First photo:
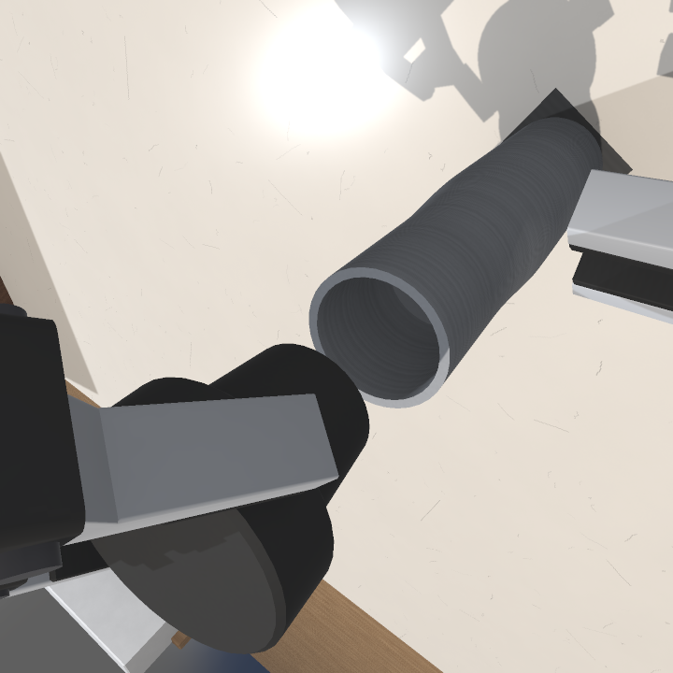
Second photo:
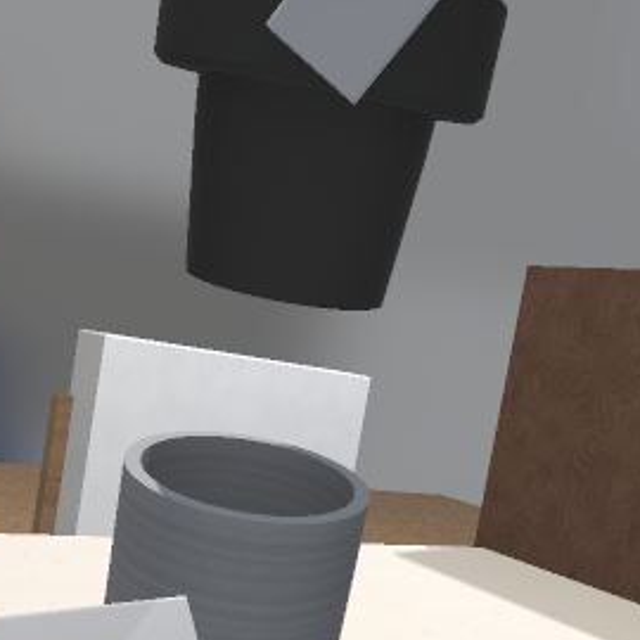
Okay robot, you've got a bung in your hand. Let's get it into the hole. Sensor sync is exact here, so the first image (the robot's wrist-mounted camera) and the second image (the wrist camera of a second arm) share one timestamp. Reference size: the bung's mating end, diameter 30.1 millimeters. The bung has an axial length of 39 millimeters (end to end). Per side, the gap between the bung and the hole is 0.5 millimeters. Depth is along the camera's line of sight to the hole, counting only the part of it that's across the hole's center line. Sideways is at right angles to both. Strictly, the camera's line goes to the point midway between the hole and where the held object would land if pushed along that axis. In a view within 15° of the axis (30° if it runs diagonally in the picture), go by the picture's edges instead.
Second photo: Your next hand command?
It's lined up and straight, so guide it straight in.
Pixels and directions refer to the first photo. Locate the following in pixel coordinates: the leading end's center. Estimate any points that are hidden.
[307, 405]
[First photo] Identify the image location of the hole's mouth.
[375, 341]
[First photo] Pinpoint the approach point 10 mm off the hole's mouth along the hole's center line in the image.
[353, 362]
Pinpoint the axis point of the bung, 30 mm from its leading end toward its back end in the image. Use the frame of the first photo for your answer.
[203, 508]
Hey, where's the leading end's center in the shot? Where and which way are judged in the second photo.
[284, 285]
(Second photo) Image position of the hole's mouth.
[248, 472]
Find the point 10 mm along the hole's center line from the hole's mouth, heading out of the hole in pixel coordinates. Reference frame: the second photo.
[260, 406]
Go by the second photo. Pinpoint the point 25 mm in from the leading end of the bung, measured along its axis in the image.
[319, 91]
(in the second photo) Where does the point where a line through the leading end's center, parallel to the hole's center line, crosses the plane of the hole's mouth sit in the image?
[251, 472]
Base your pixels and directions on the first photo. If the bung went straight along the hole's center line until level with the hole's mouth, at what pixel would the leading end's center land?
[373, 340]
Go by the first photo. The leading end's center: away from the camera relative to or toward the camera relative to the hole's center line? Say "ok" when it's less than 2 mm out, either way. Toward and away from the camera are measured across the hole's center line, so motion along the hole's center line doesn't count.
ok
